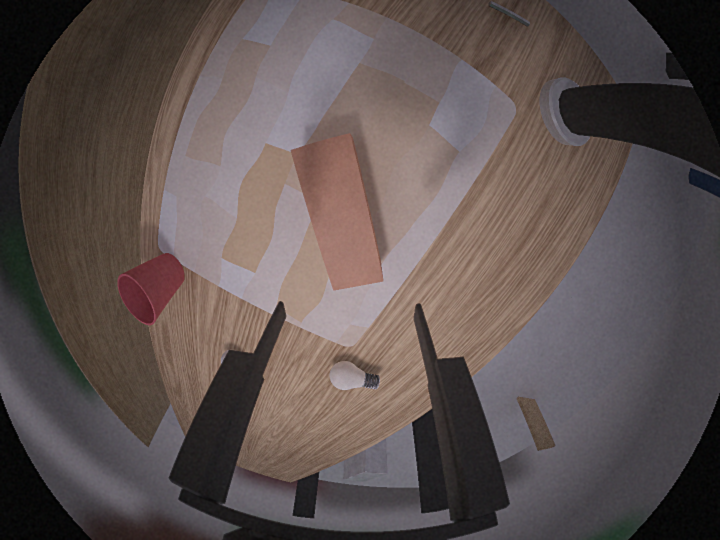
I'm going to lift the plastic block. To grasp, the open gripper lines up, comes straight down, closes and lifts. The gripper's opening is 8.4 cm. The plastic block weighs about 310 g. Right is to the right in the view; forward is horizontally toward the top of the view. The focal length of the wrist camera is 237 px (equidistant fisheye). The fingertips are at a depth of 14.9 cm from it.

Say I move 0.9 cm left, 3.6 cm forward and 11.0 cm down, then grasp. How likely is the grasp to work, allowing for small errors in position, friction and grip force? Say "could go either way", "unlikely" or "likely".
likely

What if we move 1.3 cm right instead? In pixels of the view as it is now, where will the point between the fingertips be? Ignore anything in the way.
[368, 311]

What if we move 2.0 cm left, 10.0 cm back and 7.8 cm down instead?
[338, 337]

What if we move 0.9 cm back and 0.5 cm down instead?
[349, 317]
